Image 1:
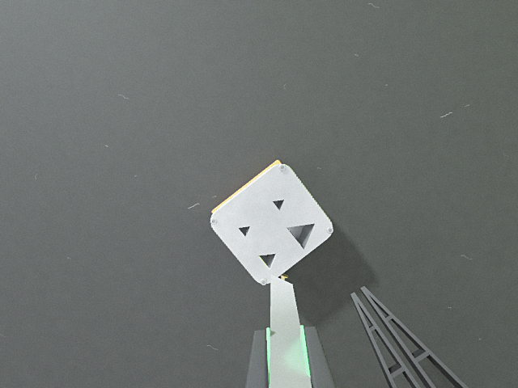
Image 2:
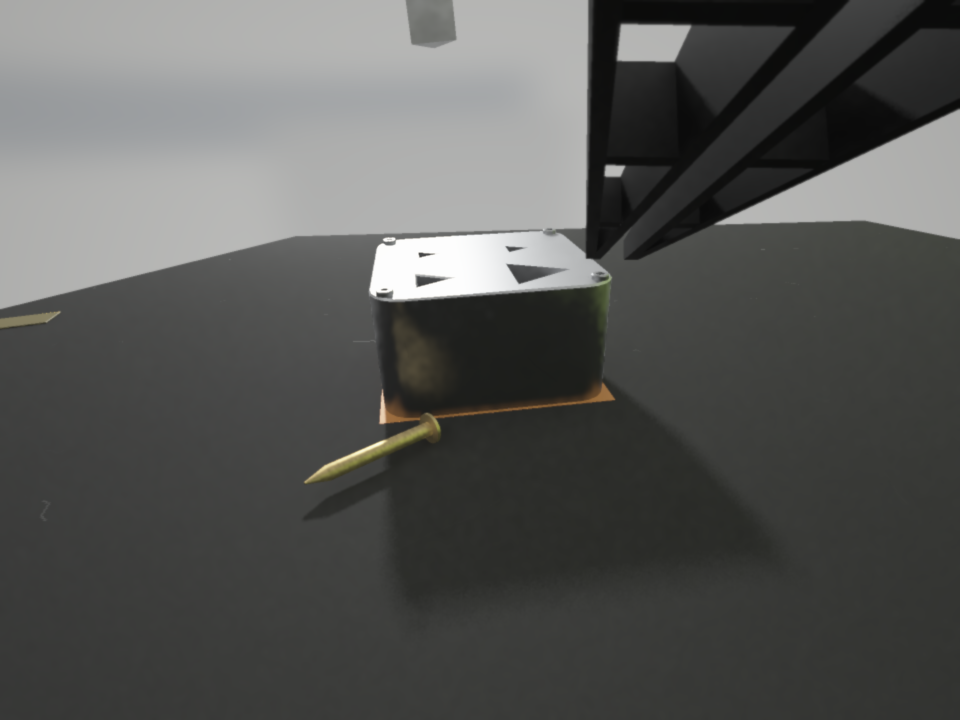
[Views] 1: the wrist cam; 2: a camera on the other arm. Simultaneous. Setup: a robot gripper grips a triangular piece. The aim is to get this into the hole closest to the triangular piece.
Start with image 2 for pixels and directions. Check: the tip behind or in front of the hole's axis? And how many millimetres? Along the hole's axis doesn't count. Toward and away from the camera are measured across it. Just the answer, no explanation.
Behind, 7.2 mm
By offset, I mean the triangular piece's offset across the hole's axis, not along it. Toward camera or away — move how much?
7.2 mm toward the camera.
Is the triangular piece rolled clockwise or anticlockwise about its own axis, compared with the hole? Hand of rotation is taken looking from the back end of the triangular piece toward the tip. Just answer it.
Clockwise
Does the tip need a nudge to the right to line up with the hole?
No
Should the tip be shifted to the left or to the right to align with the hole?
Left
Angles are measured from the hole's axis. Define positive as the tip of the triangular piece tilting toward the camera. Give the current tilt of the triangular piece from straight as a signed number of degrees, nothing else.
3
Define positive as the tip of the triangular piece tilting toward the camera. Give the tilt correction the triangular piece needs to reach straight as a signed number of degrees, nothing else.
-3
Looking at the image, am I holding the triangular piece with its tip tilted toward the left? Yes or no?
No
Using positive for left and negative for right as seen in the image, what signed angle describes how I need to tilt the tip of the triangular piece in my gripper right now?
3°
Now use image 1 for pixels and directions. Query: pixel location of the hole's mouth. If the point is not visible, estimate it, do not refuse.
[268, 259]
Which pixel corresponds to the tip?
[278, 285]
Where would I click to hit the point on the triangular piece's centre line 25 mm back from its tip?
[280, 310]
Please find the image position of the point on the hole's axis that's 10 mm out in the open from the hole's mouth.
[269, 264]
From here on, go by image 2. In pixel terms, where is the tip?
[434, 44]
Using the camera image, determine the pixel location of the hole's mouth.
[429, 279]
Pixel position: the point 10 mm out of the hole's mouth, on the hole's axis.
[426, 250]
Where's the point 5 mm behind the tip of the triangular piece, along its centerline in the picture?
[431, 24]
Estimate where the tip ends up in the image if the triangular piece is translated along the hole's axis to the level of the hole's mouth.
[448, 271]
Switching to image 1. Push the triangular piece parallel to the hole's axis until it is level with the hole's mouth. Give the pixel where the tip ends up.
[270, 248]
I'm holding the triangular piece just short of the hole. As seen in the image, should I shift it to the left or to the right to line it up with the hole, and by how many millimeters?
To the left, 3.3 mm
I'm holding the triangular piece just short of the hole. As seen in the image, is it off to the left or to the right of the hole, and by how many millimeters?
To the right, 3.3 mm
